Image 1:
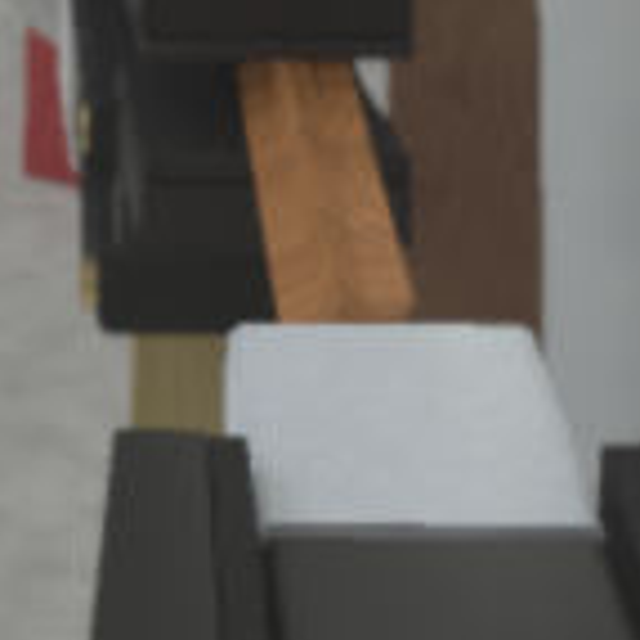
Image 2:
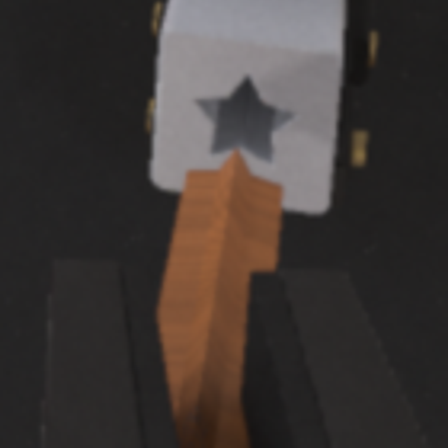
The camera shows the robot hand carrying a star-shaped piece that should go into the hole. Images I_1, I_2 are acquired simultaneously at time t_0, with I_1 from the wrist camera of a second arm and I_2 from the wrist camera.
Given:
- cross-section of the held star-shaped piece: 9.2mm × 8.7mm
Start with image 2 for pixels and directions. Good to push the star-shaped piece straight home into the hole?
Yes. It's lined up and straight, so slide it straight in.
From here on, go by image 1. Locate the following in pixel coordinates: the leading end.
[355, 344]
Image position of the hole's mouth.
[375, 452]
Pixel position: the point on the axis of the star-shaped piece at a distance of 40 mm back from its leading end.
[294, 72]
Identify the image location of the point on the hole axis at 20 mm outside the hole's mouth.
[336, 280]
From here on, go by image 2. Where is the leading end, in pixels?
[234, 188]
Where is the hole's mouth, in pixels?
[244, 122]
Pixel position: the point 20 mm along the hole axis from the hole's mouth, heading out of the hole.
[228, 236]
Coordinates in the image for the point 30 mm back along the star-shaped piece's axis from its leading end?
[202, 400]
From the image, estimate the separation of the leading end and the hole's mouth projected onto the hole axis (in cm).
1.17 cm
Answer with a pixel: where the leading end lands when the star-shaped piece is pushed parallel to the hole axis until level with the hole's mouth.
[243, 124]
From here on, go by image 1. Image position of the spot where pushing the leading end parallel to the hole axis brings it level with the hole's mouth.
[379, 451]
